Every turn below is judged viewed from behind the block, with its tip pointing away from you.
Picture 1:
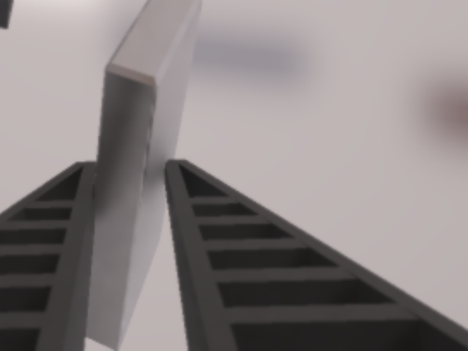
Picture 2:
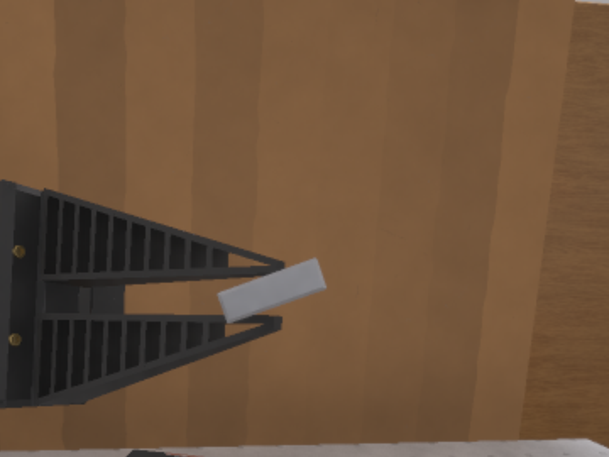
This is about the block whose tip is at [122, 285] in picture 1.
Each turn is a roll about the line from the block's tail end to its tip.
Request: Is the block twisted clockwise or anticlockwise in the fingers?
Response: Clockwise
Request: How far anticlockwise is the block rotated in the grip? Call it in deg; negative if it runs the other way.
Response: -22
